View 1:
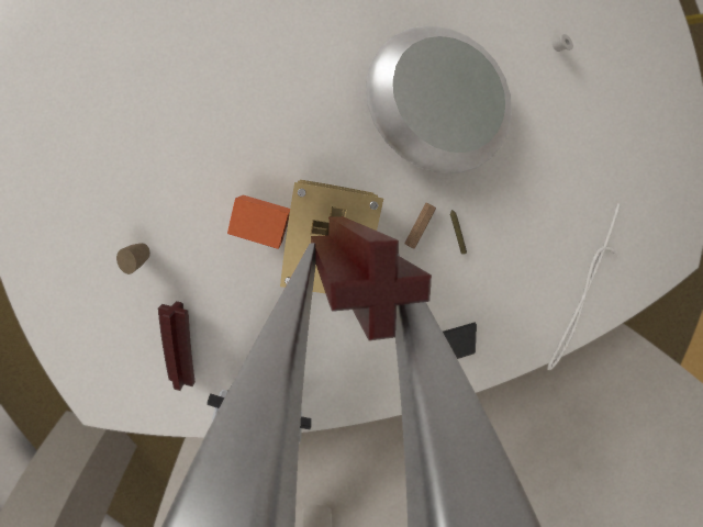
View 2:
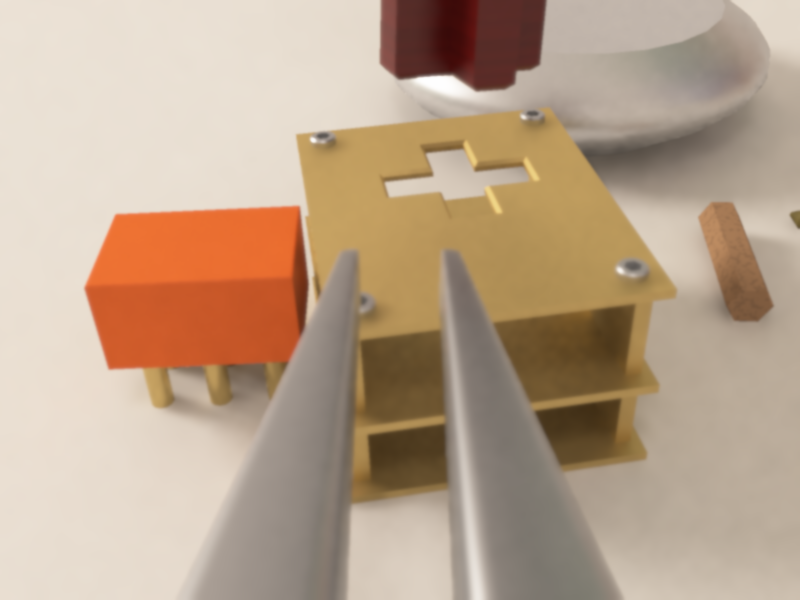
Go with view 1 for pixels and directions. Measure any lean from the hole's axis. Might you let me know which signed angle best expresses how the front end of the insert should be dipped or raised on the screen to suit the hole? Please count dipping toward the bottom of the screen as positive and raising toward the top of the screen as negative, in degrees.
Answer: -6°

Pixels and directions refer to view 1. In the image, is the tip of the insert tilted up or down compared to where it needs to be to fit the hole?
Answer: down

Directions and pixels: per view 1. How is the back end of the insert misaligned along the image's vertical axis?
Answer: Tilted up

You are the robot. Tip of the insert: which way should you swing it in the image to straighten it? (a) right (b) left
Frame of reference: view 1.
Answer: a

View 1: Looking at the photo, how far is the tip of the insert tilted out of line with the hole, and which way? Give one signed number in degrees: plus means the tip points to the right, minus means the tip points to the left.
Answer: -6°

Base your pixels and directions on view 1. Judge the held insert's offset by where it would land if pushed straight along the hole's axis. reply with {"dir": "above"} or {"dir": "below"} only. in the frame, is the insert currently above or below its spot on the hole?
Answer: {"dir": "below"}

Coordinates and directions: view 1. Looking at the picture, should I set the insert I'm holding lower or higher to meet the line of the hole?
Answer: higher

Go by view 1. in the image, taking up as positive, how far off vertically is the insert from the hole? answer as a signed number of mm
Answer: -1.1 mm

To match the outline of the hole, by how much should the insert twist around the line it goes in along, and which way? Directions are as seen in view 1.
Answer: Clockwise, 11°.
